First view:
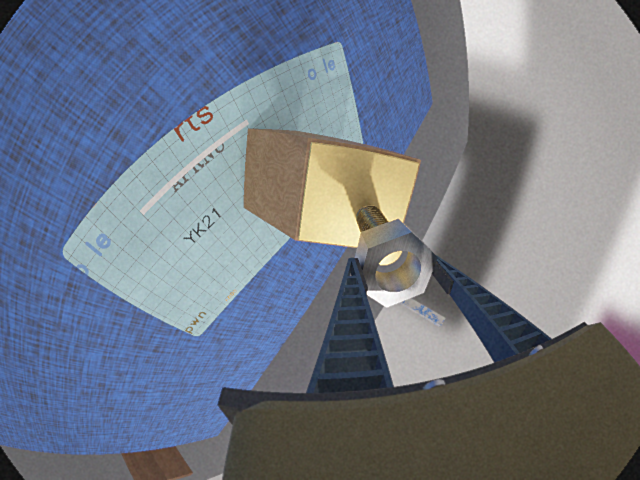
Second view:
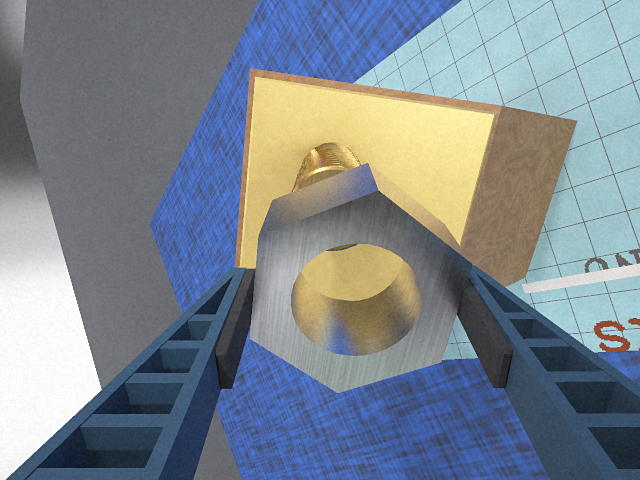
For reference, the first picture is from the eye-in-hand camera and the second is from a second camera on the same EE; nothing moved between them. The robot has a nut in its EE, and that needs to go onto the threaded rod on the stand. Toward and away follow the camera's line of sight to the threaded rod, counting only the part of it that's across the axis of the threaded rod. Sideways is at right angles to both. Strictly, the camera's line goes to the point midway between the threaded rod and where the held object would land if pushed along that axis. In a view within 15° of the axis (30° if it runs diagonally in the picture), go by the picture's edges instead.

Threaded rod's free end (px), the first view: (386, 250)
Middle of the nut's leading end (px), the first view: (388, 254)
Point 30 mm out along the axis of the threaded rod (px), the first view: (400, 278)
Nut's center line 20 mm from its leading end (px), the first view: (398, 272)
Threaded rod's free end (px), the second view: (332, 210)
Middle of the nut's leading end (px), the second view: (350, 255)
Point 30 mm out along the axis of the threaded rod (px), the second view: (334, 251)
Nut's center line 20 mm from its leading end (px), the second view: (355, 302)
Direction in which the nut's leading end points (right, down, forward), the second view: [0.02, -0.40, 0.92]
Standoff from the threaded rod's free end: 15 mm
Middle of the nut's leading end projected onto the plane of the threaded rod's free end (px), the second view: (347, 235)
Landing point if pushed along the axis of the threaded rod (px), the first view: (381, 241)
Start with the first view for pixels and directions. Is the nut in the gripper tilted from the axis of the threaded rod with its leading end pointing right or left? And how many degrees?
Left, 2°
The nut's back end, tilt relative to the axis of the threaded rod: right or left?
Right
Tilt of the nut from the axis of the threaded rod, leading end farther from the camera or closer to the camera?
Farther
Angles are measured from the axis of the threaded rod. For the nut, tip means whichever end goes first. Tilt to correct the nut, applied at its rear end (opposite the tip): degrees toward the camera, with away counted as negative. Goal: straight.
-4°
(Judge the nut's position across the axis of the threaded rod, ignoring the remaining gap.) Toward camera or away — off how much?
8 mm toward the camera.
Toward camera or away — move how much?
8 mm away from the camera.
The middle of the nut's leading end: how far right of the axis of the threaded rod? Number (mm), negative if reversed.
0
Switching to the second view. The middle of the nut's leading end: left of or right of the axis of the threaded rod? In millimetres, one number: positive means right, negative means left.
3
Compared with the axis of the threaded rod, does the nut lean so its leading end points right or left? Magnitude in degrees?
0°
